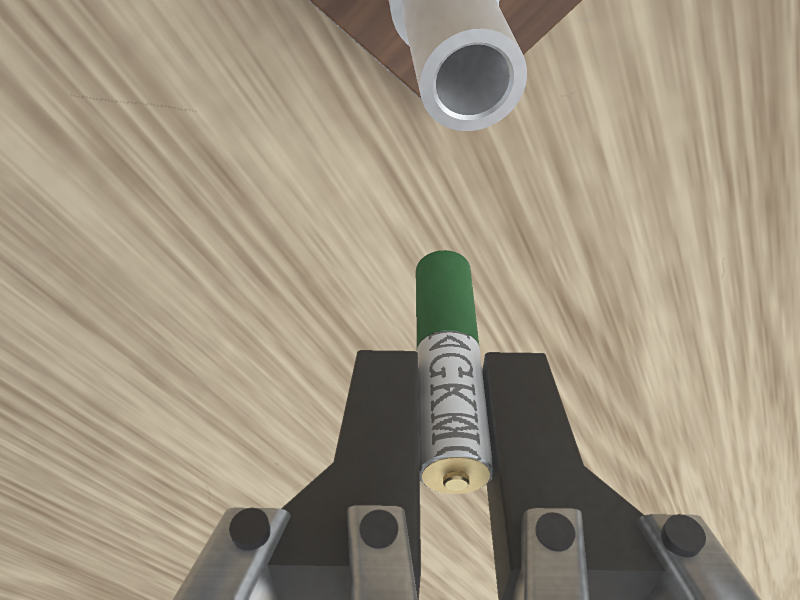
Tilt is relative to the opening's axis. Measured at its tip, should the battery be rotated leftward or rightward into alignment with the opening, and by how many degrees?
Leftward, 5°

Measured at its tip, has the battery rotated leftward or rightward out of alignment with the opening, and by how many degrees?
Rightward, 5°

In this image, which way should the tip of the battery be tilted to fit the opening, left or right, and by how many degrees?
Left, 5 degrees

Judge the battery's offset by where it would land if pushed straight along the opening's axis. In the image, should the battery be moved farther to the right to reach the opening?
Yes

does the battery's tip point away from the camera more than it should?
yes

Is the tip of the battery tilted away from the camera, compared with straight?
Yes

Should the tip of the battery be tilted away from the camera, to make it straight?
No

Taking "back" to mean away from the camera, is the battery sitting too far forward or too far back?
too far back
